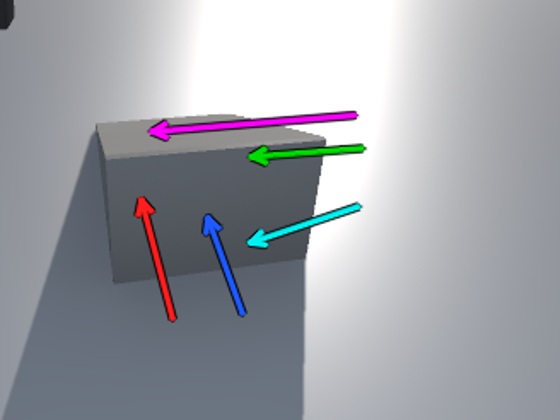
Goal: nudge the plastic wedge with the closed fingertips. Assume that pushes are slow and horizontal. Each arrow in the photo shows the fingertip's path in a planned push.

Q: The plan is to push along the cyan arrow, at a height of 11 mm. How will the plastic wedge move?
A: It slides, and turns clockwise by about 30° (seen from above).

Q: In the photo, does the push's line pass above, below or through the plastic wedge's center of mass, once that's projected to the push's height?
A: Below it

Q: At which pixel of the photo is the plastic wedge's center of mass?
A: (192, 170)

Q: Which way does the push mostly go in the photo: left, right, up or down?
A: left
